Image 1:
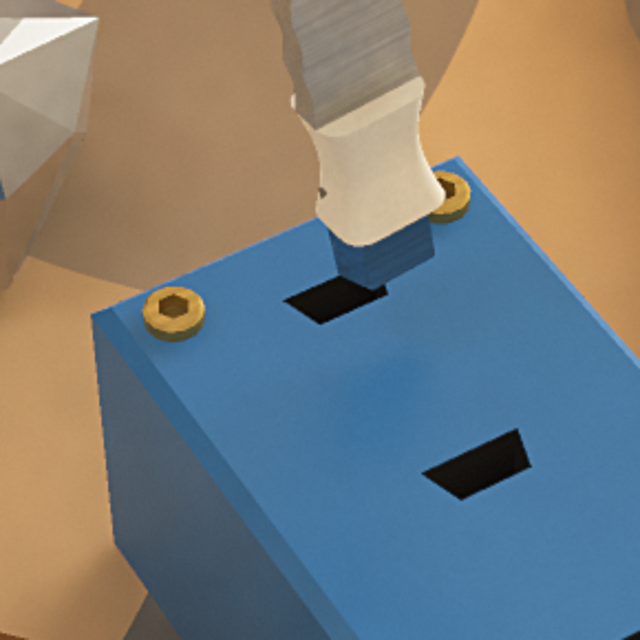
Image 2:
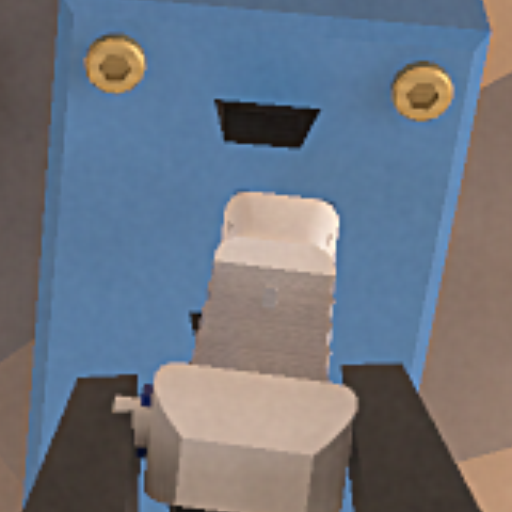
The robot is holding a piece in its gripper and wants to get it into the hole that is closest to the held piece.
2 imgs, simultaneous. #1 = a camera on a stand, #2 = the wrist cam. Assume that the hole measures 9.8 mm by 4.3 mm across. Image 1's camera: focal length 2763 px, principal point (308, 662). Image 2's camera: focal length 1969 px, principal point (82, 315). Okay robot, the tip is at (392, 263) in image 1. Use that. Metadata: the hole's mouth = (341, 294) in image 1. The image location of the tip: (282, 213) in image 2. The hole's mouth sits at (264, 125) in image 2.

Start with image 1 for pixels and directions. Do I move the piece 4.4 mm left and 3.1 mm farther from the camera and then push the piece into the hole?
No. Tilt the piece's tail end 10 degrees right and 5 degrees closer to the camera, pivoting on its tip. Then make that move, and guide it straight in.
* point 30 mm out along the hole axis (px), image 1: (343, 35)
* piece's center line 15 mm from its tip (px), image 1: (364, 125)
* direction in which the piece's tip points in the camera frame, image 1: [0.18, 0.64, 0.75]
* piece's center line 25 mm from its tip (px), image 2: (267, 318)
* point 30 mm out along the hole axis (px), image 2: (274, 298)
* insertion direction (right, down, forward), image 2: [0.05, -0.54, 0.84]
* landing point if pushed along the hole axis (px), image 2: (280, 174)
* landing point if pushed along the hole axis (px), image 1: (391, 321)
